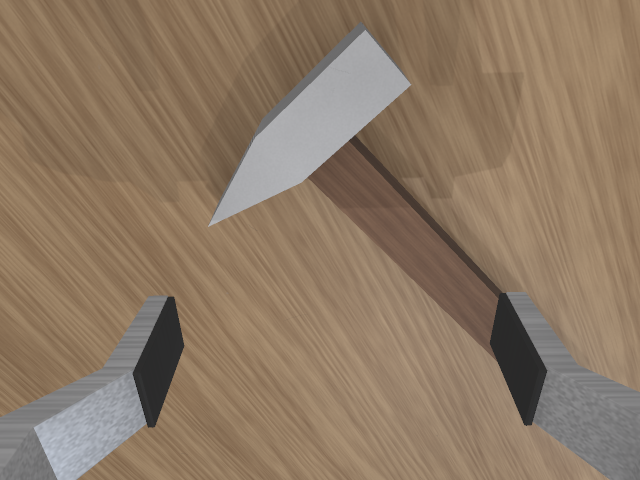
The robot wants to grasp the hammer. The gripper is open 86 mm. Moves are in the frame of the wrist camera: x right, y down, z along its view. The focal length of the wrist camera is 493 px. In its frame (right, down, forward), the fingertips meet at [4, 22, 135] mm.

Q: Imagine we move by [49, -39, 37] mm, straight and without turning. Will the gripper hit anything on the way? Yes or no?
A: Yes

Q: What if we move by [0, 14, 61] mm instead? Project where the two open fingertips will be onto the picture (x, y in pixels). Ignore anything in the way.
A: [223, 332] and [439, 330]

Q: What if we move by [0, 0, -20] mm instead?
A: [155, 335] and [525, 332]
